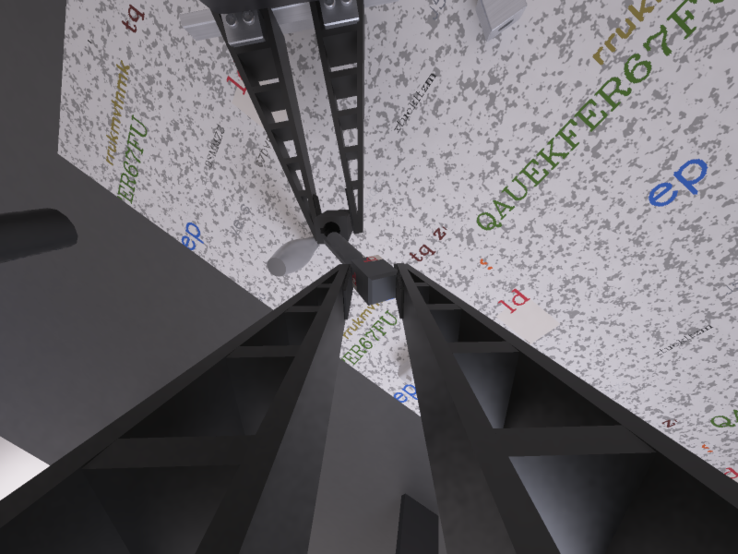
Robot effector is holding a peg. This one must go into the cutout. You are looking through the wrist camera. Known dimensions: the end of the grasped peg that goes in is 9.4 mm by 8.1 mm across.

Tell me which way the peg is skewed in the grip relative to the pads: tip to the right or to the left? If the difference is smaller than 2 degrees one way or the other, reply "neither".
Left
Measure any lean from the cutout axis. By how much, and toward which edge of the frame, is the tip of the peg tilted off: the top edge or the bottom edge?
7° toward the top edge
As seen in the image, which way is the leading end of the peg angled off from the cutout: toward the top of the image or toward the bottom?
top
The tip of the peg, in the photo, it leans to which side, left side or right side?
left
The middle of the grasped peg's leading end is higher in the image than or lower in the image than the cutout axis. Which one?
Lower
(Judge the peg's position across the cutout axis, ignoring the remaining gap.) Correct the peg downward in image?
No
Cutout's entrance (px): (331, 230)
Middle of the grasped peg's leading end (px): (333, 239)
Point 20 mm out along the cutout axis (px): (324, 238)
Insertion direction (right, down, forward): [-0.03, -0.34, 0.94]
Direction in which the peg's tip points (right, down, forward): [-0.45, -0.43, 0.78]
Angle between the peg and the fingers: 27 degrees
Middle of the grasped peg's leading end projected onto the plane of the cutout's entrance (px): (334, 238)
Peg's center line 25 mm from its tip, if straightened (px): (325, 252)
